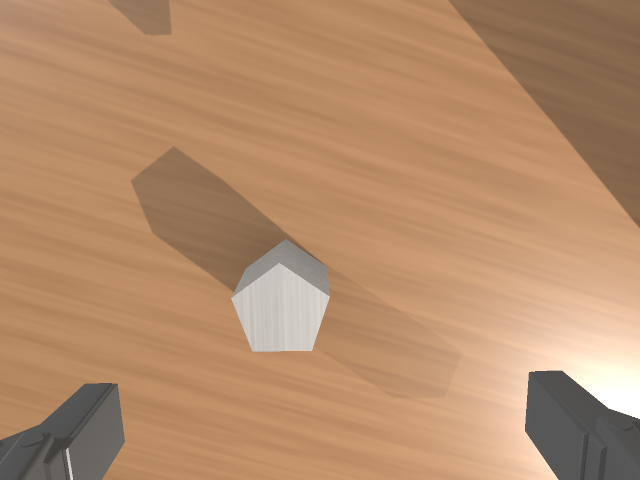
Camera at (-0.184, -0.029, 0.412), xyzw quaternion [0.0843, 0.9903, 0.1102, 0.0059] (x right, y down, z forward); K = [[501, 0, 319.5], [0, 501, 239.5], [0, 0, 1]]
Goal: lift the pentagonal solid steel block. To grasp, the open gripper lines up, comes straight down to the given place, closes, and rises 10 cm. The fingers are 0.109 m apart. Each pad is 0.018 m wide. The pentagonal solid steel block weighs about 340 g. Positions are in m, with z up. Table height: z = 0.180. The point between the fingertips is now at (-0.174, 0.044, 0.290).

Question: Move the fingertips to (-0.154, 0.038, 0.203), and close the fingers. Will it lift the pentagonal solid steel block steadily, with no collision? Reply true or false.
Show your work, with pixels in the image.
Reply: Open fingertips: (149, 298) and (398, 291)
Their height above the table: 0.023 m
Way in: clear.
The fingers overlap it by 0.020 m from their tips.
Width at the pads: 0.038 m
Once gripped, the pads press on it head-on.
Weight: about 340 g
Center of mass: (284, 294), 0.001 m horizontally from the middle of where it's gripped
The pads can hold that.
Answer: true
